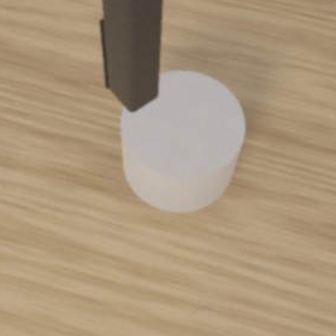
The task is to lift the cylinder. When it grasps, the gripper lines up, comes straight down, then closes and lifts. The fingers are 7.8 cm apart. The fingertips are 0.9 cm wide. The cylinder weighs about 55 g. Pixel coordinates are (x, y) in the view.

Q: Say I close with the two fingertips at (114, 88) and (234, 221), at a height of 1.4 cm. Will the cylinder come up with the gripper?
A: Yes
